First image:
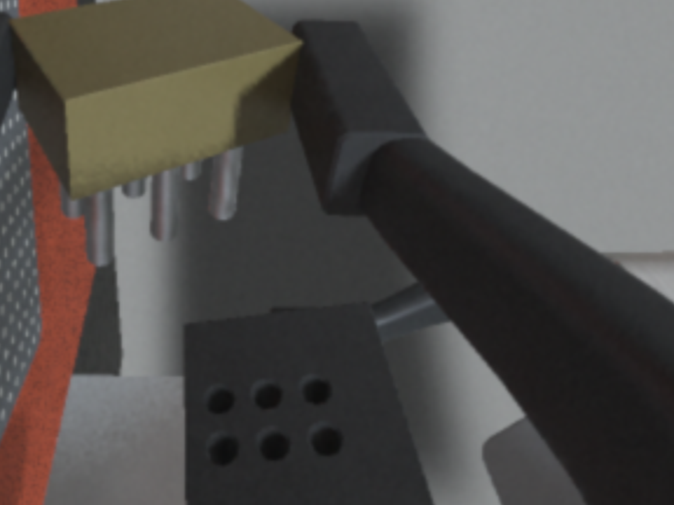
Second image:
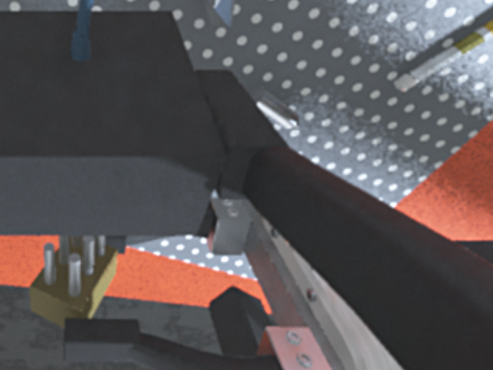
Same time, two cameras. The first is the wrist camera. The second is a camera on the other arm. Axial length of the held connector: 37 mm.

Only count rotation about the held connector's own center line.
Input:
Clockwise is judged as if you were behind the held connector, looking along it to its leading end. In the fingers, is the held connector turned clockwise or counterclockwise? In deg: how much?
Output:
counterclockwise, 28 deg
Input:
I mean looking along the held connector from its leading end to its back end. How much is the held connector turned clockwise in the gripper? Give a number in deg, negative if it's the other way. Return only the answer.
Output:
+28
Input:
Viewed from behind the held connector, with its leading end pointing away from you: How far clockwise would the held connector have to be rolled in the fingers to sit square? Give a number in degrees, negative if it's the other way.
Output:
+28
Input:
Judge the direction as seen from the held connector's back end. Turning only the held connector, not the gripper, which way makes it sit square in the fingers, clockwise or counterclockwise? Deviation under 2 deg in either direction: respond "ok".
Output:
clockwise
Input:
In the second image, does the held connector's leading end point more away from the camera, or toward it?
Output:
toward
